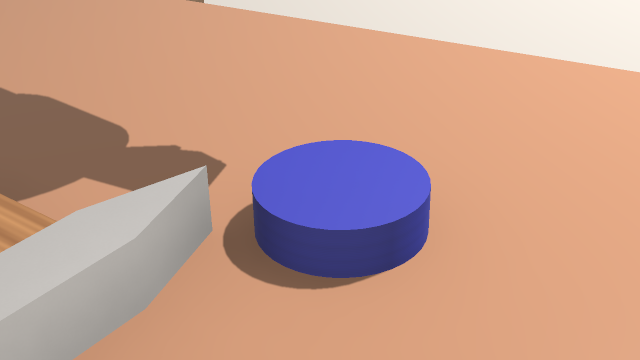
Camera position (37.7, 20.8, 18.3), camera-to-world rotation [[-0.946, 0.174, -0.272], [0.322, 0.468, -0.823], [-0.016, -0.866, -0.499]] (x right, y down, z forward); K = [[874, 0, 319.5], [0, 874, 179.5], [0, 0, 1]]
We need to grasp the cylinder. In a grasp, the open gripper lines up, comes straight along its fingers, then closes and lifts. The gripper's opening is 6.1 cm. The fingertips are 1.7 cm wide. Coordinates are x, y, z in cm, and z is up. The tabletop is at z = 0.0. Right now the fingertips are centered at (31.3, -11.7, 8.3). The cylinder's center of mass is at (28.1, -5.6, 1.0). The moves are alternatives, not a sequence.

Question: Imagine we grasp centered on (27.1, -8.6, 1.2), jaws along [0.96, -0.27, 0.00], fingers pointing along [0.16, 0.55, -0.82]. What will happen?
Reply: It slips out as the fingers close.

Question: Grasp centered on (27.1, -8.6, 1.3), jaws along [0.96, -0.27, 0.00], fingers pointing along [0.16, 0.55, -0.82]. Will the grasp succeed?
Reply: No
